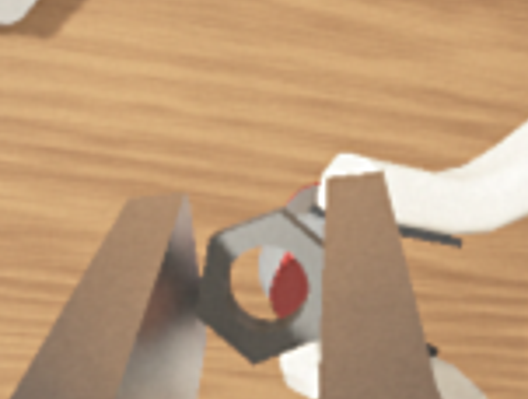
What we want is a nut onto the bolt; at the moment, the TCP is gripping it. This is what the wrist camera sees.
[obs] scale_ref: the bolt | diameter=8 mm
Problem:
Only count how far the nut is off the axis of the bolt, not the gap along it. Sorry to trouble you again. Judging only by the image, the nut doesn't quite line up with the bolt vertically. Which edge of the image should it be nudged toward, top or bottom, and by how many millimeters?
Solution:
Bottom, 5.3 mm
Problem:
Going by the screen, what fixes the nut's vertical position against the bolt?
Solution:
Bring it lower
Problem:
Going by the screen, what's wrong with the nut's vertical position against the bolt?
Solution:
It's high
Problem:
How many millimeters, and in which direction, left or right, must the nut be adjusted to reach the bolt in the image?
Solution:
2.1 mm, right
